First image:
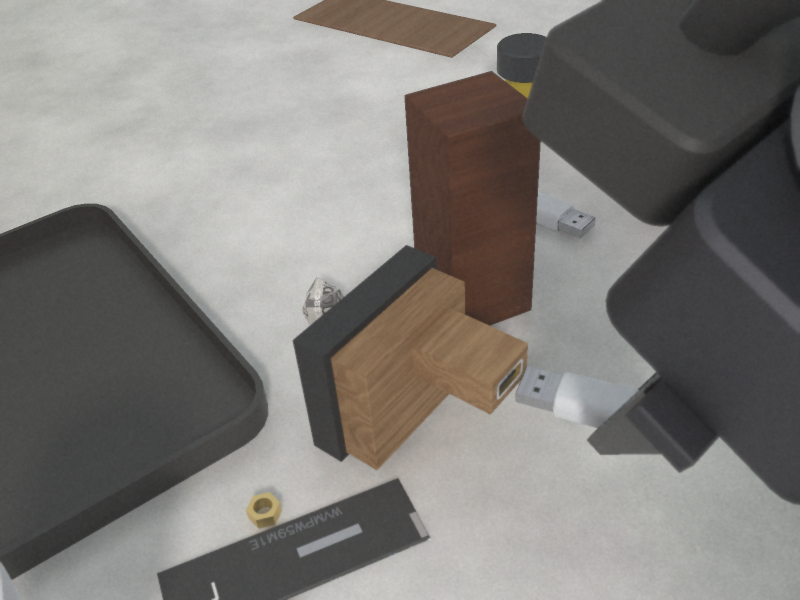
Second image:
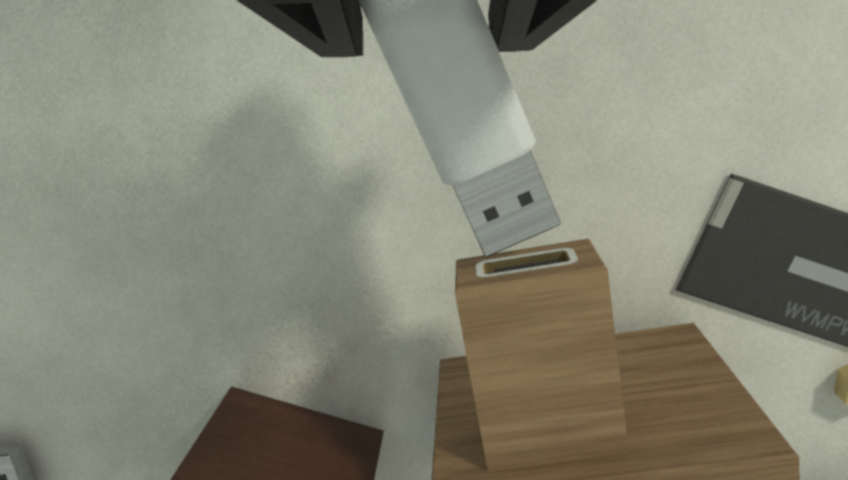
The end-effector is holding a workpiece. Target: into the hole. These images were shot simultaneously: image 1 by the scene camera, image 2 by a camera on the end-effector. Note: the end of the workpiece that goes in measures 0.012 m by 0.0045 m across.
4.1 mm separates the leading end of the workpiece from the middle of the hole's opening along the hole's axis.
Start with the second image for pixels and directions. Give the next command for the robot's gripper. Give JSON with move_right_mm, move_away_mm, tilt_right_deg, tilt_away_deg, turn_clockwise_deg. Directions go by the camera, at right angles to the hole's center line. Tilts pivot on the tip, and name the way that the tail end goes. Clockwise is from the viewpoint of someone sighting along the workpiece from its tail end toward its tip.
{"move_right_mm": 0.0, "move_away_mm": 0.3, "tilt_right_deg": 14, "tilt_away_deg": 0, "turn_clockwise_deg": 3}
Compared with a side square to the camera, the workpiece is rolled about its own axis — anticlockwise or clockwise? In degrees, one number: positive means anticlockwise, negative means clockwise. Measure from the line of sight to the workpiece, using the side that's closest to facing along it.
1
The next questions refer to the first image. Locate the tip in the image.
(521,383)
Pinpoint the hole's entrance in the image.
(509,379)
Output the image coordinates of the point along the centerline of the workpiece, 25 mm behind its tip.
(601,404)
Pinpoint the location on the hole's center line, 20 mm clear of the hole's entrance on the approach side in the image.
(566,406)
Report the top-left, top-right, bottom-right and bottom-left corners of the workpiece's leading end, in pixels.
(527,365), (526,374), (515,402), (515,393)
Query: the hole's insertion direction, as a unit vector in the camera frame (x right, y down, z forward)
[-0.79, -0.36, 0.50]
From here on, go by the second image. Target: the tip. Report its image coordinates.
(521,237)
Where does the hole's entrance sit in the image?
(525,262)
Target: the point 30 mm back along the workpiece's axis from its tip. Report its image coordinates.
(436,44)
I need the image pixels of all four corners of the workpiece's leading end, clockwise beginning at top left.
(483,249), (556,217), (562,224), (485,258)
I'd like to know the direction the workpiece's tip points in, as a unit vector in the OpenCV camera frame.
[0.42, 0.87, 0.25]
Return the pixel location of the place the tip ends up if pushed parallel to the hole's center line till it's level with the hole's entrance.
(525,263)
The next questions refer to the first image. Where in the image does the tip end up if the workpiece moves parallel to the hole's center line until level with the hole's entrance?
(510,378)
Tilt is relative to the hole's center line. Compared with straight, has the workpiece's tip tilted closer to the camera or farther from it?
Closer to the camera.
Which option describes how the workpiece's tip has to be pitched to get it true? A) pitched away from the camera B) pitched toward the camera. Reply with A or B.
A
